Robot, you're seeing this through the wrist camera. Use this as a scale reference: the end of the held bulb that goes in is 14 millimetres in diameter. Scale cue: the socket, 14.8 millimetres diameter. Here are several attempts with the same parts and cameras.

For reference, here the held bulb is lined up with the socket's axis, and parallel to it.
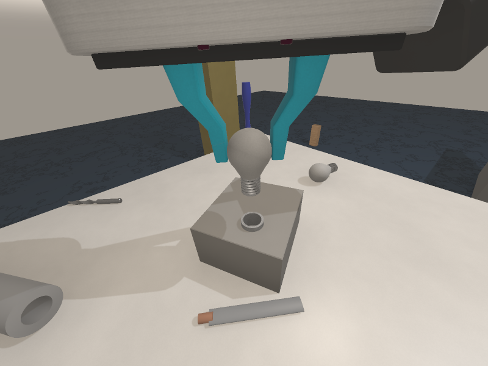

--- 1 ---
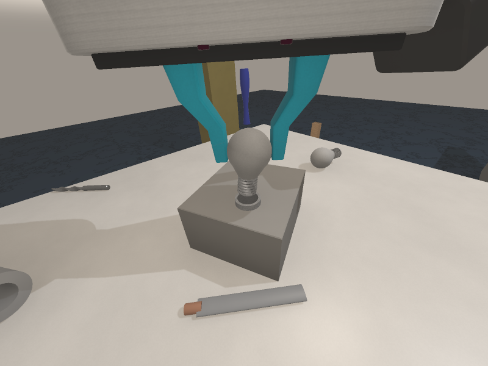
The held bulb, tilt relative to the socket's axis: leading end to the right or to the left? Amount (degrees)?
left, 5 degrees
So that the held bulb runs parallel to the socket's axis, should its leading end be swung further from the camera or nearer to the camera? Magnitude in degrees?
0 degrees
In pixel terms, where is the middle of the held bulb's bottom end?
(247, 191)
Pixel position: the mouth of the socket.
(247, 197)
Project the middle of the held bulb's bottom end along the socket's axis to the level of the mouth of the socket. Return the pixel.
(247, 193)

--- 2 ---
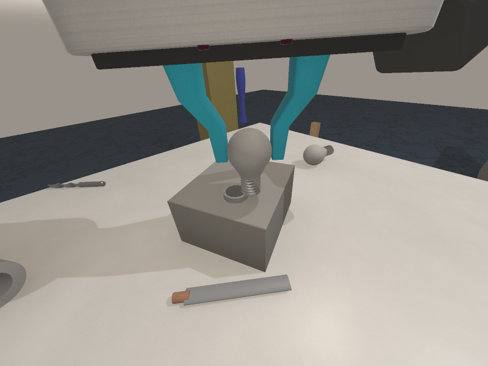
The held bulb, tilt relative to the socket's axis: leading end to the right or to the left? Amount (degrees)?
0 degrees
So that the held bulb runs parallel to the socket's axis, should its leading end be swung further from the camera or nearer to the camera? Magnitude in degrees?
0 degrees
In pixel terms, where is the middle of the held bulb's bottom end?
(251, 191)
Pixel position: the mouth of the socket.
(235, 190)
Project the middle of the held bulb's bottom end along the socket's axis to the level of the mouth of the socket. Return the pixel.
(251, 191)

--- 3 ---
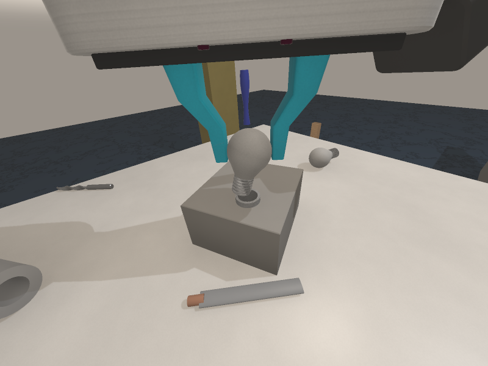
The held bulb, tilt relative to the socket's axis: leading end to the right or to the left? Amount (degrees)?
left, 13 degrees
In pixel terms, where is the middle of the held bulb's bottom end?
(241, 190)
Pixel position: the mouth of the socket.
(247, 195)
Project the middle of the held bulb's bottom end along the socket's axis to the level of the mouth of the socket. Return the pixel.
(241, 196)

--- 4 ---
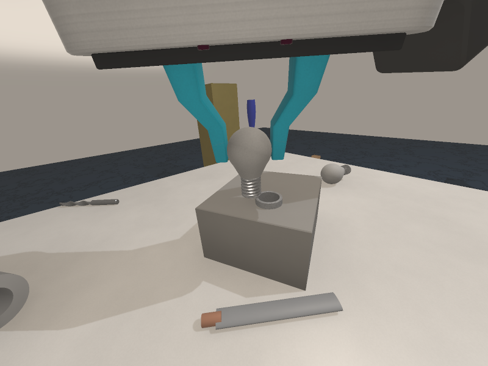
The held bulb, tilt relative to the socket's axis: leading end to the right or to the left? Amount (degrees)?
0 degrees
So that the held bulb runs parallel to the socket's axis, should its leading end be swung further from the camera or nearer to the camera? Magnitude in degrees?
0 degrees
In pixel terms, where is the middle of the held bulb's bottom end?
(251, 194)
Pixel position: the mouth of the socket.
(268, 196)
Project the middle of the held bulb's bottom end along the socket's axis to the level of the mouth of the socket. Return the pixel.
(251, 195)

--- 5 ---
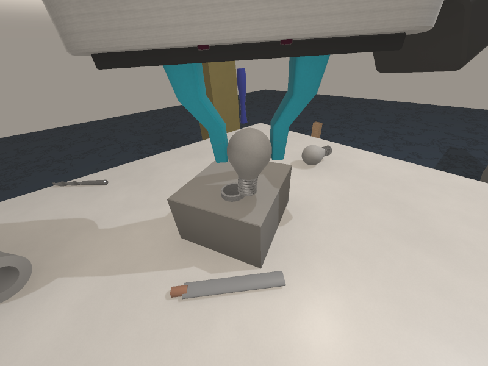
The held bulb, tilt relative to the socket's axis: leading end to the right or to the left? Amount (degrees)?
left, 5 degrees
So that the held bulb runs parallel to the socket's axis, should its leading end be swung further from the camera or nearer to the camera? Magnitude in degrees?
nearer, 1 degree
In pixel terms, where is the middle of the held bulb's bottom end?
(247, 190)
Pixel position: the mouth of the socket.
(233, 189)
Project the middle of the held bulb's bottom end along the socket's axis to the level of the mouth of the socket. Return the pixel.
(247, 193)

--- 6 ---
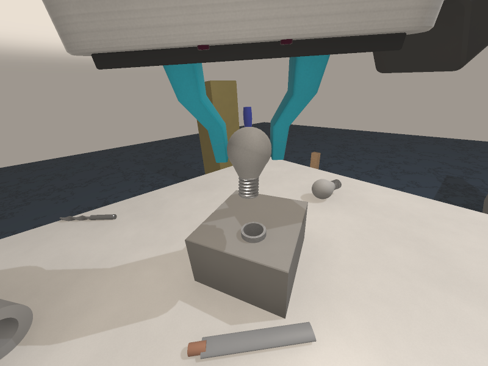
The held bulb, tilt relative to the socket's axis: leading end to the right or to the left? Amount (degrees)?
left, 3 degrees
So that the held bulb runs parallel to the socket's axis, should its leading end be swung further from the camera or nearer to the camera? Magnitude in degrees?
further, 5 degrees
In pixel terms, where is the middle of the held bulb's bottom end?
(248, 194)
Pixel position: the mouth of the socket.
(253, 229)
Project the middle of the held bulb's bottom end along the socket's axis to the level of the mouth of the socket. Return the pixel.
(250, 226)

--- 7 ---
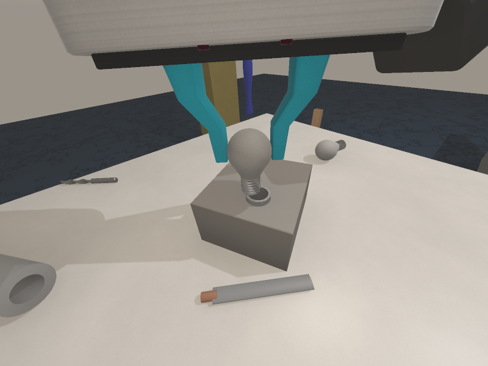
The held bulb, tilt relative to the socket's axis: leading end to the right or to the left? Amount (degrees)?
0 degrees
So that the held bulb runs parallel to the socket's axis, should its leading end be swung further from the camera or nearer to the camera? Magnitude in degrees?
0 degrees
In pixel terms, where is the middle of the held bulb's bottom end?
(250, 189)
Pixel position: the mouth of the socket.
(258, 193)
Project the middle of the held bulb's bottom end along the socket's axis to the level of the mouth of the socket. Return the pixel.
(251, 192)
